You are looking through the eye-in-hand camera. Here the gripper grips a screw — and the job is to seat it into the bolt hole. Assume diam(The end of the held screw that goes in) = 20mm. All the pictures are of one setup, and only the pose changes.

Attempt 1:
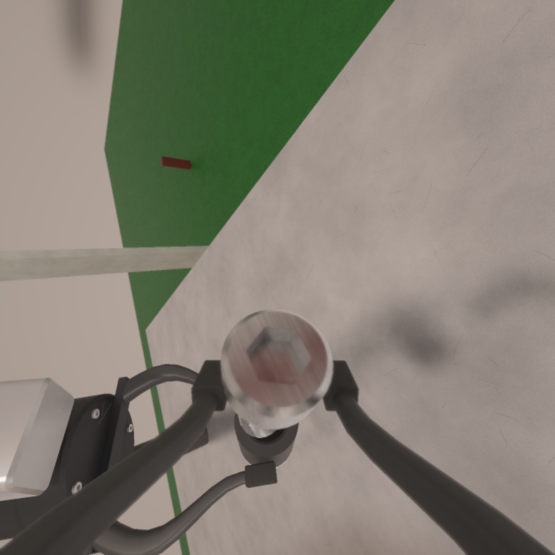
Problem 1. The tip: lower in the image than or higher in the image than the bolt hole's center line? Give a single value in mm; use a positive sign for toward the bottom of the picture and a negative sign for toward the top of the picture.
6.2
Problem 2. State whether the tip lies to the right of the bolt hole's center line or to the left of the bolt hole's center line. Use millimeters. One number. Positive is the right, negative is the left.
-2.8
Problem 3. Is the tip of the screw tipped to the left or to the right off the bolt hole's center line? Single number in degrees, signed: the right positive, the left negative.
-5.4

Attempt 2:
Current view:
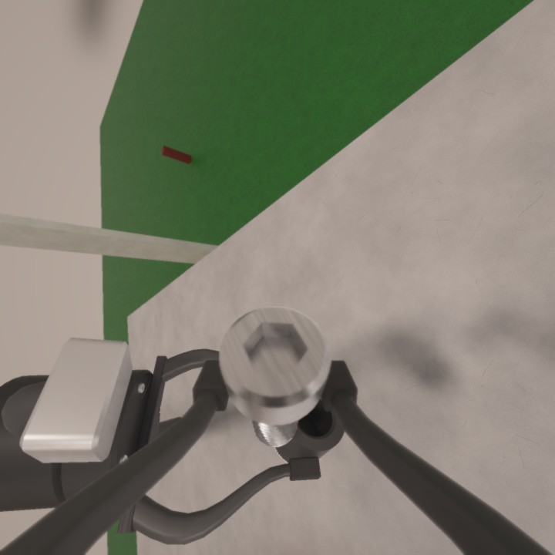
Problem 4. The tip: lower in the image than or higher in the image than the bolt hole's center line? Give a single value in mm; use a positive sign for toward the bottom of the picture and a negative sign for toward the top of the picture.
13.7
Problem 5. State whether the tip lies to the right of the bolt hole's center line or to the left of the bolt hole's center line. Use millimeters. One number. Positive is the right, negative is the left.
-27.7
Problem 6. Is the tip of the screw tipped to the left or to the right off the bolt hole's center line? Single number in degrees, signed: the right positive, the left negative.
11.0

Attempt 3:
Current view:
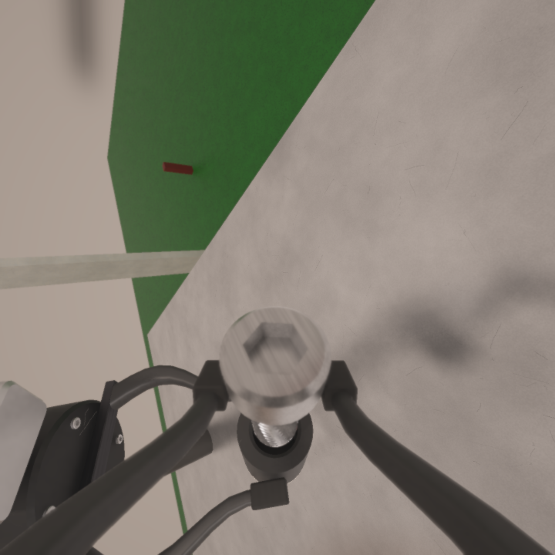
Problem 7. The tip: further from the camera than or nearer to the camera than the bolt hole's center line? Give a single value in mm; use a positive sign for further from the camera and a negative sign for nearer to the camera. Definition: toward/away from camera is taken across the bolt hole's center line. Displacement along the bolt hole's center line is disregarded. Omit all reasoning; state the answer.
0.0
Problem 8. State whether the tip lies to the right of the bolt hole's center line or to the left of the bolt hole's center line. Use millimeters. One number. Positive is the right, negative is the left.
0.0
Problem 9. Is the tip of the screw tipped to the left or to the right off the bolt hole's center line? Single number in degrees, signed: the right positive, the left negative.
0.0

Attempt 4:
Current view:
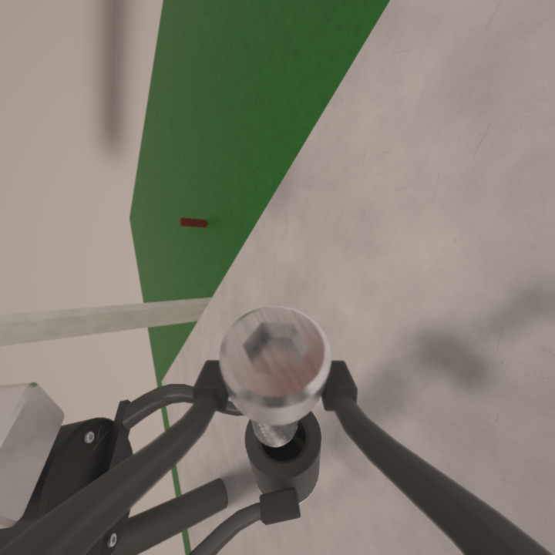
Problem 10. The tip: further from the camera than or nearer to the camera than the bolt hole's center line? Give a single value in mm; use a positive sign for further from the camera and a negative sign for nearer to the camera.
1.2
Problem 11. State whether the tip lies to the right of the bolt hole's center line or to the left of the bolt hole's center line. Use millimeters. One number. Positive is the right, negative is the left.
-2.8
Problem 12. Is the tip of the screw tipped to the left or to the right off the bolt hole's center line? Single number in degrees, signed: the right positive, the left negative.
-2.7

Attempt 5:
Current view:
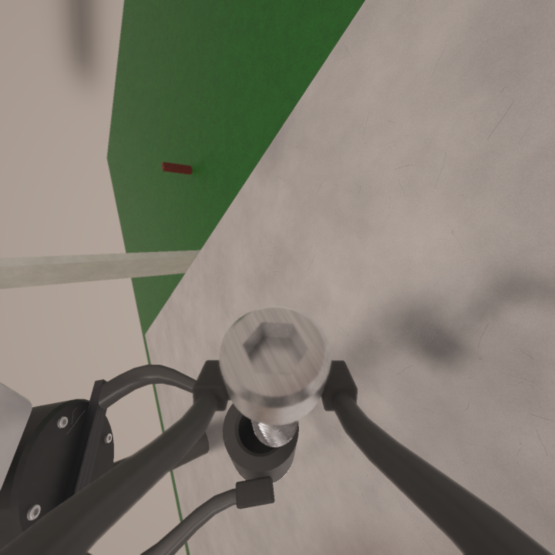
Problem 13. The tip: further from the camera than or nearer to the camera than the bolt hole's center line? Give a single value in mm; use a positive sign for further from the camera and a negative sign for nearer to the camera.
-1.0
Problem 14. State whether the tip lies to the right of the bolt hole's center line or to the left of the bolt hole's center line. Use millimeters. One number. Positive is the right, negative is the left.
6.4
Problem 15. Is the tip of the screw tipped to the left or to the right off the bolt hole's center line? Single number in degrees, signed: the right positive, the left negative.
0.0

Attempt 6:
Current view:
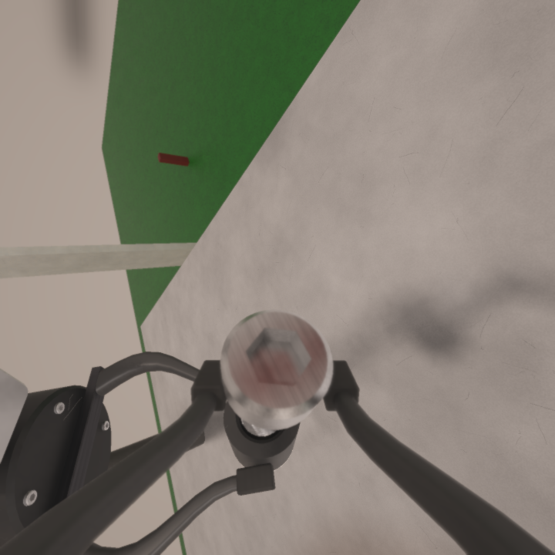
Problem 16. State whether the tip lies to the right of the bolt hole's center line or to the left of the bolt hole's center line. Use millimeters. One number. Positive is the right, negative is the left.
-0.1
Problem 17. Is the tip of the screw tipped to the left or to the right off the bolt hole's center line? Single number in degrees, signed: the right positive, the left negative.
-4.4

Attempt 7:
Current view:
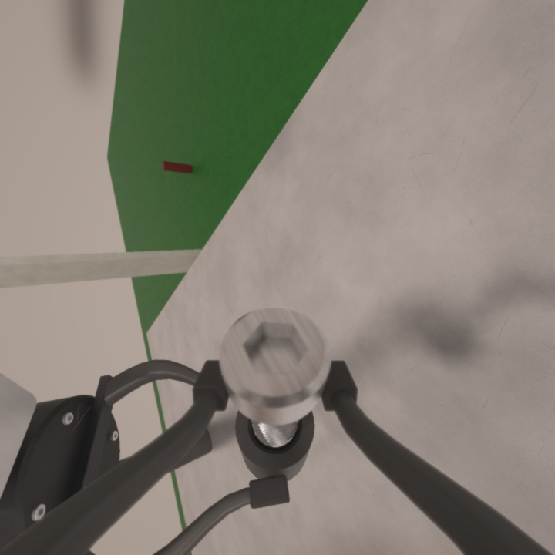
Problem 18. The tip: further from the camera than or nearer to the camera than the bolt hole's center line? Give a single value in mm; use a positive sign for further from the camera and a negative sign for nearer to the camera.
0.0
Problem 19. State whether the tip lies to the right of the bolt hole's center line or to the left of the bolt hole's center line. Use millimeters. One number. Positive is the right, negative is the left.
0.0
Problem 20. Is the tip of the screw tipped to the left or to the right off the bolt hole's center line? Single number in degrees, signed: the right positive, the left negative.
0.0

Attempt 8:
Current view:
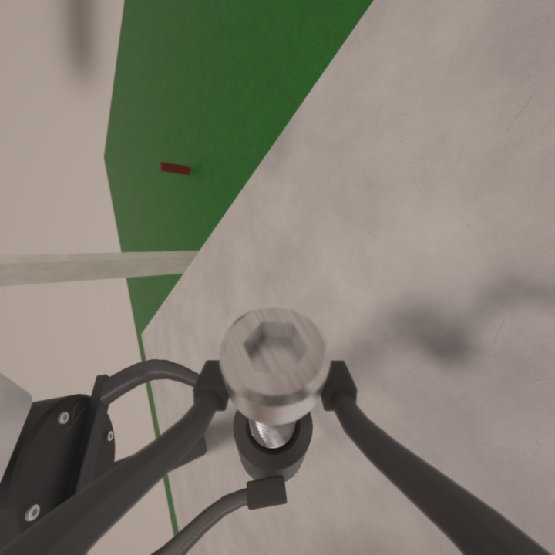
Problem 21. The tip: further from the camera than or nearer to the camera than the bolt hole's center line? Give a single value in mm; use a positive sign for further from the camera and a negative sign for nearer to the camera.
-0.2
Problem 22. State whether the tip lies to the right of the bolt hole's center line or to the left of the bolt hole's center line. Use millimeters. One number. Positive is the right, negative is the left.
-0.4
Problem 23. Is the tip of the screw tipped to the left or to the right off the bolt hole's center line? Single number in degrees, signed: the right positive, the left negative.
0.0
